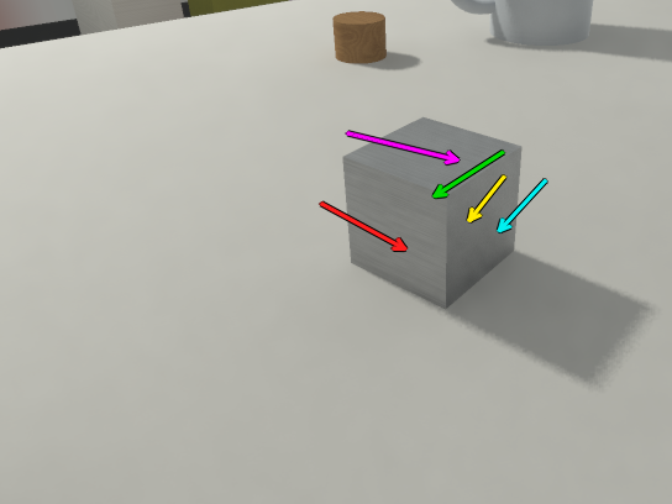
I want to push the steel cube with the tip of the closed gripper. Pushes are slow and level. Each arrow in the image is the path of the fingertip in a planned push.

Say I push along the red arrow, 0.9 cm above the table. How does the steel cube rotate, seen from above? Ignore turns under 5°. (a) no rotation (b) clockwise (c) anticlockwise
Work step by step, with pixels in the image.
The push goes from [321, 203] to [404, 248].
In the image, it goes mostly right.
The center of mass is at [433, 206]. Projected to the push's height, it's at [433, 233].
The push's line passes below the center of mass.
Pushing right, below the center of mass, turns it counterclockwise.
Answer: c
